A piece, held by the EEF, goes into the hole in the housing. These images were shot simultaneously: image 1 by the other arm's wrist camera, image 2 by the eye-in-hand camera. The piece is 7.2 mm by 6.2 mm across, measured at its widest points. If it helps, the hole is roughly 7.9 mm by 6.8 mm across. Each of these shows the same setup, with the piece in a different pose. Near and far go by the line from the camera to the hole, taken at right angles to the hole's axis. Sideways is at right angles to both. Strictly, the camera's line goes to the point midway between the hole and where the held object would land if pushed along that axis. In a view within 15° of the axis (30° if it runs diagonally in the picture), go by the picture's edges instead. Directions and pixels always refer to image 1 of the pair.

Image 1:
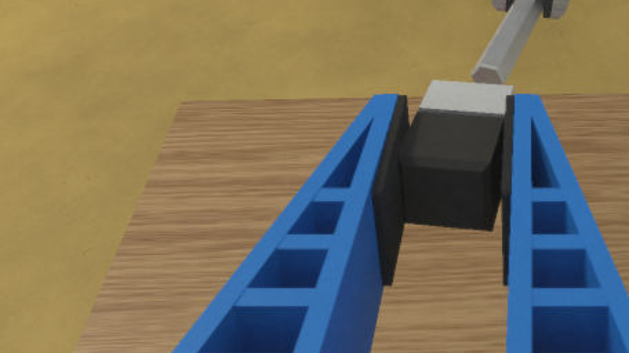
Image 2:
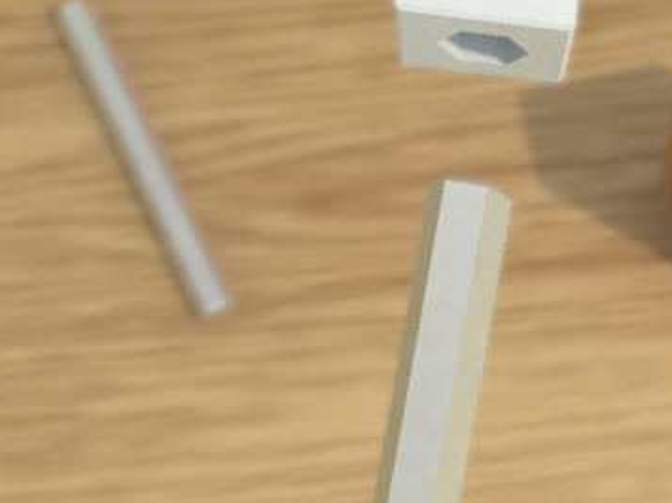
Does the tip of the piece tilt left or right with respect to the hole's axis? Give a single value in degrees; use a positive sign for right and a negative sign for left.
-5
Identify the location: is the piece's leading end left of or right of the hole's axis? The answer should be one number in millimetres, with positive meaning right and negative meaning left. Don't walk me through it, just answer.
0
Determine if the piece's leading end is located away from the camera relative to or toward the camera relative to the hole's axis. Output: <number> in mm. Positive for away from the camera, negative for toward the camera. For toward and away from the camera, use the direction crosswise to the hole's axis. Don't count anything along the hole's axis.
0
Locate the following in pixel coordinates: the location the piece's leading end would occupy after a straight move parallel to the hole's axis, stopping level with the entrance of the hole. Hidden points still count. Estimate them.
x=474, y=113
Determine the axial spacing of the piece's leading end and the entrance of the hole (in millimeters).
12 mm

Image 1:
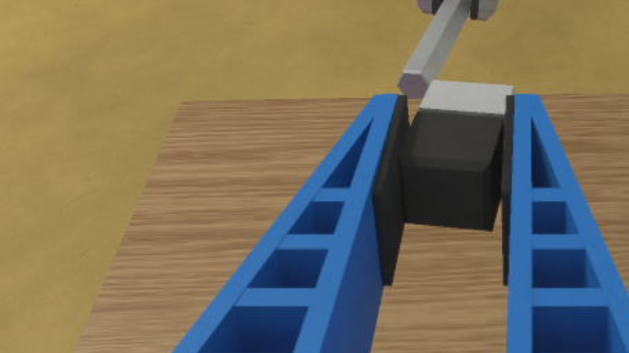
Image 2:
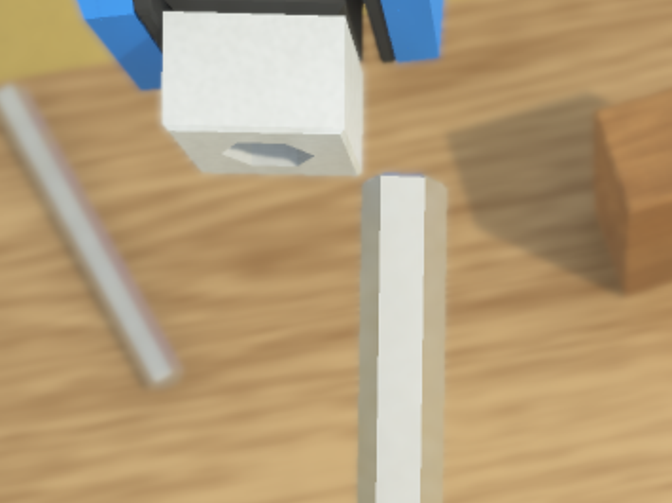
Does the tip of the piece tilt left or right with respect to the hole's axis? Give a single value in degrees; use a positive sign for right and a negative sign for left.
-1
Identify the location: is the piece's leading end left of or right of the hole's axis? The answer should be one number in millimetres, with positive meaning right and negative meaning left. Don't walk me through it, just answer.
-12
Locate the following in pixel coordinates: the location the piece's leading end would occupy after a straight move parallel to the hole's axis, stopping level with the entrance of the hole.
x=409, y=94
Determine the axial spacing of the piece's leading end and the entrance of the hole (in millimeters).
3 mm

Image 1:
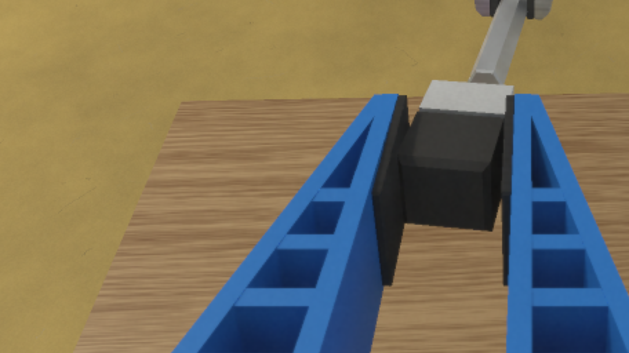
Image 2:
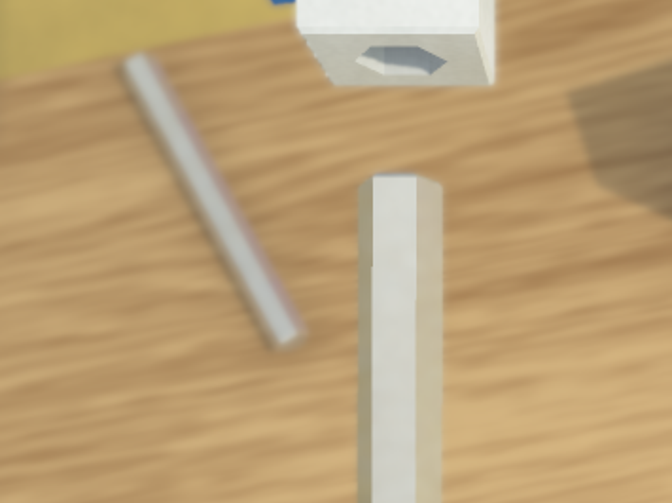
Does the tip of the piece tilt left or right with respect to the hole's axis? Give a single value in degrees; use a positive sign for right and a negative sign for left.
0
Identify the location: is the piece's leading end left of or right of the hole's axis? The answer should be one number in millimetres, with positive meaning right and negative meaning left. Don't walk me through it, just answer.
0
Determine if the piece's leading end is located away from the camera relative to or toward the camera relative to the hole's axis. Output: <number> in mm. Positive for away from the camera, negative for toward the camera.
0
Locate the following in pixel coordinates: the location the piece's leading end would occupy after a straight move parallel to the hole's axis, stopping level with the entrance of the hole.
x=474, y=113
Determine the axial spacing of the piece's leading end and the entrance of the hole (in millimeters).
10 mm

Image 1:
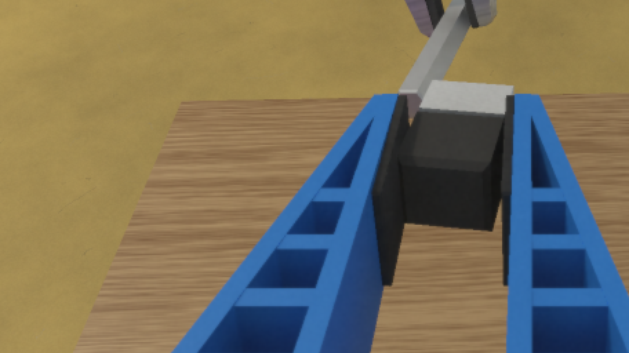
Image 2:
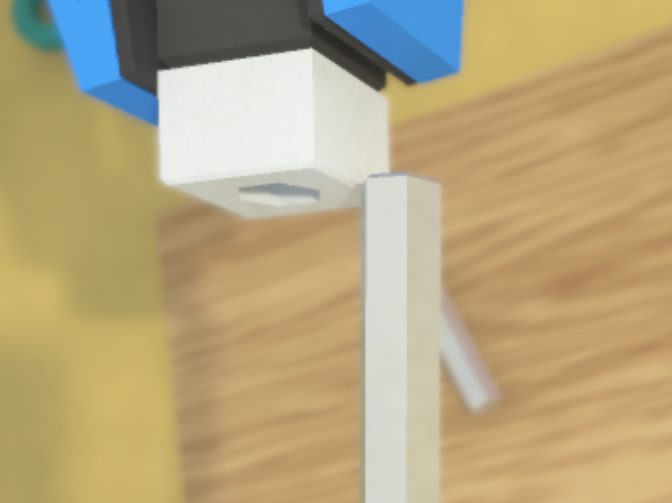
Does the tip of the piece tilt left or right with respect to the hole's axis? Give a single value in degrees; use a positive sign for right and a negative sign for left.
-1
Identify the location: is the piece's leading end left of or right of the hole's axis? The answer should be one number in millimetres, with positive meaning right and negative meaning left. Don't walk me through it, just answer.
-11
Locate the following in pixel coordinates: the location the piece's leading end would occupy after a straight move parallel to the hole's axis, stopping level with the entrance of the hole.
x=410, y=106
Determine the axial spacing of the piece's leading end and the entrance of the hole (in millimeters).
0 mm
